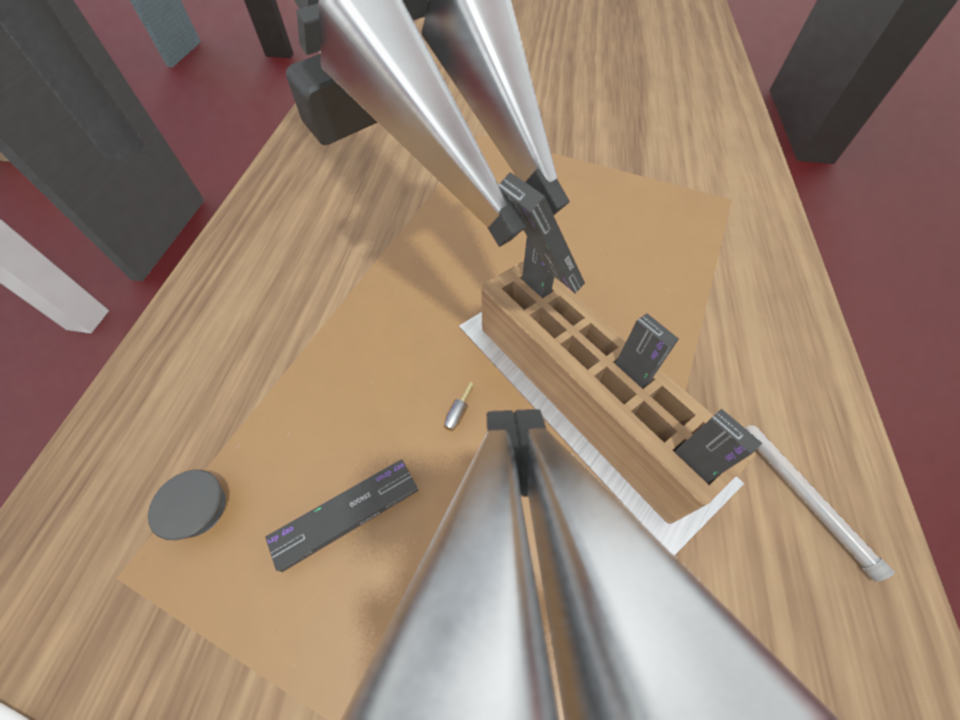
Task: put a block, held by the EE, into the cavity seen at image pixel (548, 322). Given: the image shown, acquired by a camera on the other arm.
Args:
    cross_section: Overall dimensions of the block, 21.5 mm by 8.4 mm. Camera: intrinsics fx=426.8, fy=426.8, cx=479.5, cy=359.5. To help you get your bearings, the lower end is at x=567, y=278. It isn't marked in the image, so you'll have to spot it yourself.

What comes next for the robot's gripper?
Tilt the block's back end 18° right and 23° away from the camera, pivoting on its lower end. Move the block 5.7 mm left and 9.4 mm towards the camera. Then slide it straight in.

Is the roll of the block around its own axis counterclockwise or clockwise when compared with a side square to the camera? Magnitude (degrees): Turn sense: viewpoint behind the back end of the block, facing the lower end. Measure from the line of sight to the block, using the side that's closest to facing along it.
counterclockwise, 19°

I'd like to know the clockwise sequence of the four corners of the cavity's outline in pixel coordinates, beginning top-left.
x=529, y=314, x=542, y=306, x=567, y=330, x=554, y=338

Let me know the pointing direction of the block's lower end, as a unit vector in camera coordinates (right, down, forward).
[0.40, 0.23, 0.89]

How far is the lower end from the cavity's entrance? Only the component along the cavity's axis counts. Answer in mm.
33.0 mm
